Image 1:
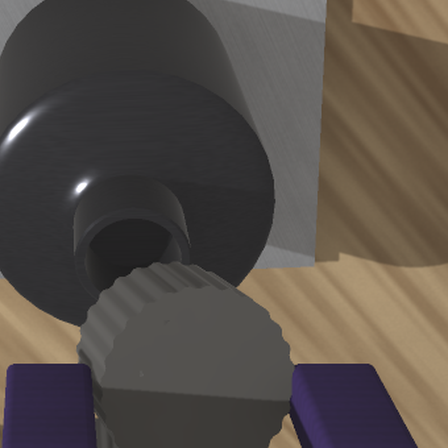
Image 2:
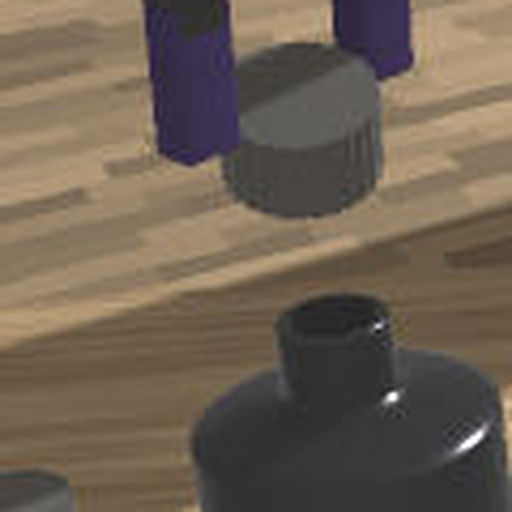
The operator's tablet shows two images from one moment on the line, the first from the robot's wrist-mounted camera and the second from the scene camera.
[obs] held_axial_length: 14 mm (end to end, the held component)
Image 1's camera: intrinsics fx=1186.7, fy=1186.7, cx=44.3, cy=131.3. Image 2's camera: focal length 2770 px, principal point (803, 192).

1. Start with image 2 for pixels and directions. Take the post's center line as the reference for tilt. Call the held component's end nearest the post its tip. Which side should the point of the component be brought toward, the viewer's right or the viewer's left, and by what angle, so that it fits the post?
The viewer's right, 3°

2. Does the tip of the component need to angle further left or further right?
Further right

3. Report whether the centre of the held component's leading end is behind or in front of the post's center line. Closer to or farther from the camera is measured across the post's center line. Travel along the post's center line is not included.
in front

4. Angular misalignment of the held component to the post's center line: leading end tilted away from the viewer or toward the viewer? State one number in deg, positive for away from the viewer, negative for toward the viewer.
21

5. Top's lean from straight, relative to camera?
21° toward the camera.

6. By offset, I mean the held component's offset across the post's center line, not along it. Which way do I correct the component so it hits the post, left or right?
right
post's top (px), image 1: (133, 261)
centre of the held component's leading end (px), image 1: (166, 352)
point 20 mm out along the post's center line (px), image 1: (141, 333)
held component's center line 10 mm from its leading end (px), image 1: (188, 375)
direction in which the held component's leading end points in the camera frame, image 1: [-0.18, -0.10, 0.98]
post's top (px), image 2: (331, 316)
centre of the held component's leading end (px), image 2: (303, 165)
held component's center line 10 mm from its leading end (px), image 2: (299, 115)
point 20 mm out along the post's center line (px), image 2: (314, 199)
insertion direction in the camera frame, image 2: [0.06, 0.92, 0.39]
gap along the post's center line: 27.0 mm
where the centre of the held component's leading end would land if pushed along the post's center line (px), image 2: (326, 325)
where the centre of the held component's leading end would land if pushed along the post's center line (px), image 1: (151, 251)

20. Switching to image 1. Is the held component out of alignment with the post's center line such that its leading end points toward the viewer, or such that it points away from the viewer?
away

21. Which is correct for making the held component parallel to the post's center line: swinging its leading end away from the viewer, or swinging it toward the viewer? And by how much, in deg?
16° toward
